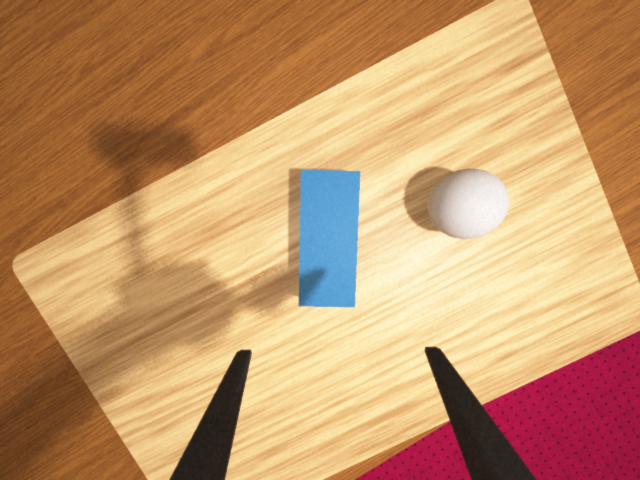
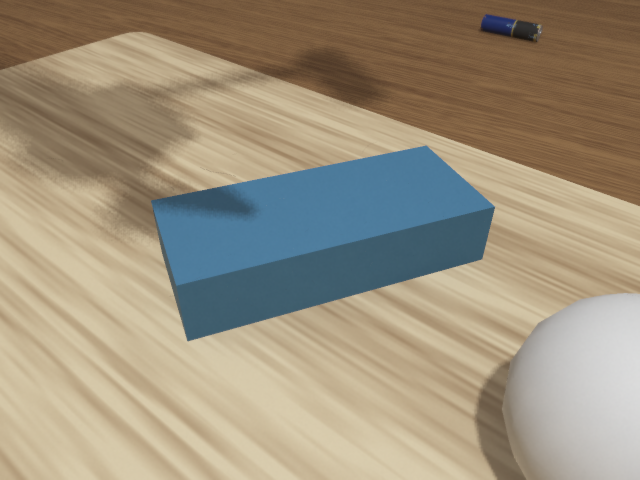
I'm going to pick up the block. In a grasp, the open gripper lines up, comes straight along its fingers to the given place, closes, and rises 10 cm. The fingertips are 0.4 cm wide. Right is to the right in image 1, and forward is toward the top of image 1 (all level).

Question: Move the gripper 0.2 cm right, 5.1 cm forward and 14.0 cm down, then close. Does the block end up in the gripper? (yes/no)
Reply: yes
